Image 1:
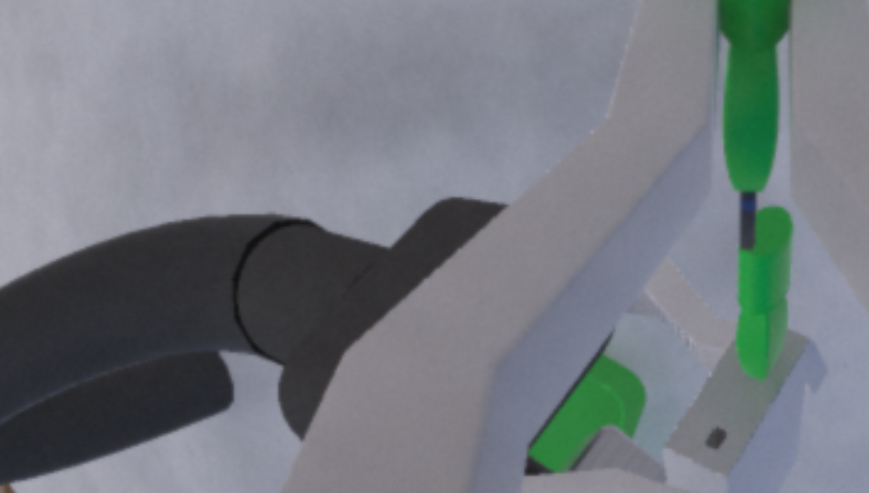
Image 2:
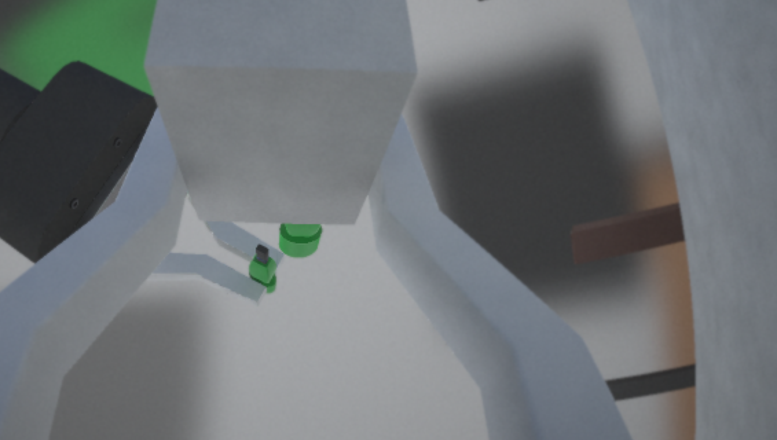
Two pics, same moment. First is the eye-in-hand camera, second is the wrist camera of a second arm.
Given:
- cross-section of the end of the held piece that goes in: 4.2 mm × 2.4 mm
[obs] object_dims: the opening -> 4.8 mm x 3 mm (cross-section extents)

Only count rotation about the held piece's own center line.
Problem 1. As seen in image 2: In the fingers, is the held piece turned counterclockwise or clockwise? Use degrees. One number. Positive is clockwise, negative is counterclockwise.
0.0
